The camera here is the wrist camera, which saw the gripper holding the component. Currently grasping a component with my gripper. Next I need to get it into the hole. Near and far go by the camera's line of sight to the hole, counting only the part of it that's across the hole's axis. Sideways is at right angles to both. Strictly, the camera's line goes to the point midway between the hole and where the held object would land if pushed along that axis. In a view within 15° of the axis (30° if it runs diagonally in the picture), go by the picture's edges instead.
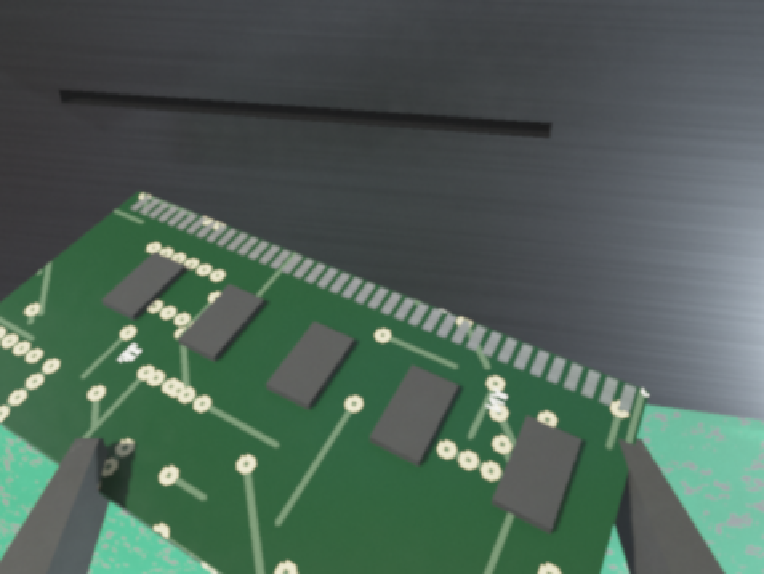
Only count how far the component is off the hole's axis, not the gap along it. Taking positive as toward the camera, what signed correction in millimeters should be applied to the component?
+8 mm
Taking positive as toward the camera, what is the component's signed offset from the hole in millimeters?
-8 mm
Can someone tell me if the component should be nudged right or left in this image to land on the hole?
It should be nudged left.
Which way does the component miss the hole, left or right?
right
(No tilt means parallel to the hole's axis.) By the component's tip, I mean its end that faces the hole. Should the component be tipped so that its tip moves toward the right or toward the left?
Its tip should move toward the left.
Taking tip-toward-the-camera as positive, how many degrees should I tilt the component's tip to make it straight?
-17 degrees
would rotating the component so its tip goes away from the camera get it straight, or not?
yes
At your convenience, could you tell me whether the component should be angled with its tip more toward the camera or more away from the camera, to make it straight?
Away
